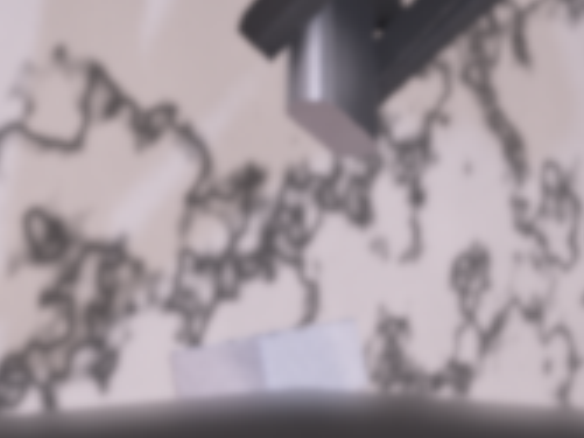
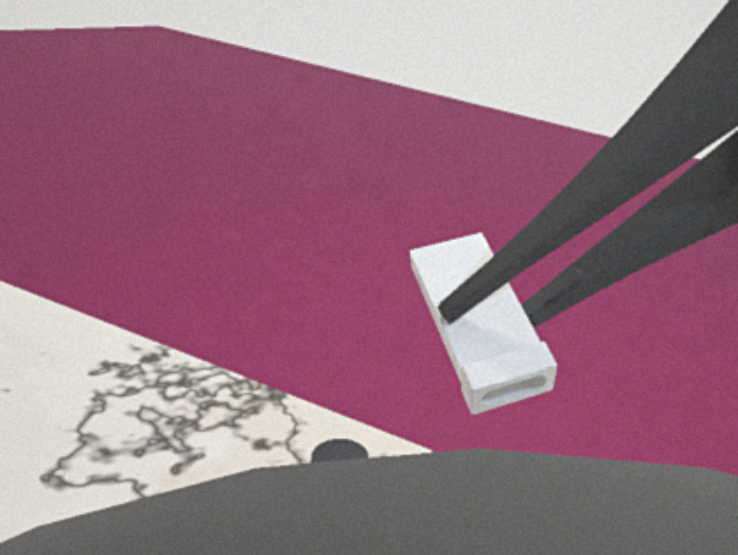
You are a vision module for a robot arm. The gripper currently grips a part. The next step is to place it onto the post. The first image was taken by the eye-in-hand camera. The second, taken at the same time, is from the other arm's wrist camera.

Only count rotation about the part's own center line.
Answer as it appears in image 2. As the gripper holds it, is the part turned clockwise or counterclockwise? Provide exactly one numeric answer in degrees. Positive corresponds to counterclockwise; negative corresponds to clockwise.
-27
